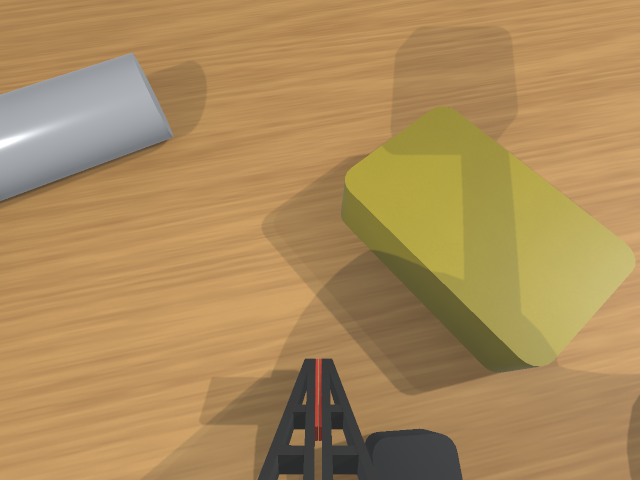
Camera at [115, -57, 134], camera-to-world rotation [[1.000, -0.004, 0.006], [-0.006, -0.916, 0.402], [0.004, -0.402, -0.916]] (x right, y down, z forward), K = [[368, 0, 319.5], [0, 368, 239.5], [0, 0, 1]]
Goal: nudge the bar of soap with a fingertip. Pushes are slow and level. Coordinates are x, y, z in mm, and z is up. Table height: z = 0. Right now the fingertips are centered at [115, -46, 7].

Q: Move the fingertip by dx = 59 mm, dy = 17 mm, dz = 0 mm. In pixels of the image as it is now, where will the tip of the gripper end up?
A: [489, 312]

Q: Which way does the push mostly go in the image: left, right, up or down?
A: right

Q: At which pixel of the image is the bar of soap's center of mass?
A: [469, 232]

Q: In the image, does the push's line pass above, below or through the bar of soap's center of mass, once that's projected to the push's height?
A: Below it

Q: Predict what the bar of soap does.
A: It slides, and turns counterclockwise by about 15° (seen from above).

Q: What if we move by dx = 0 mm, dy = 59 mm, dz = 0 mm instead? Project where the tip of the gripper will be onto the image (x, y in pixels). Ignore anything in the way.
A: [317, 207]

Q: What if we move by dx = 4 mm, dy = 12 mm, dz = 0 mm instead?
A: [328, 327]
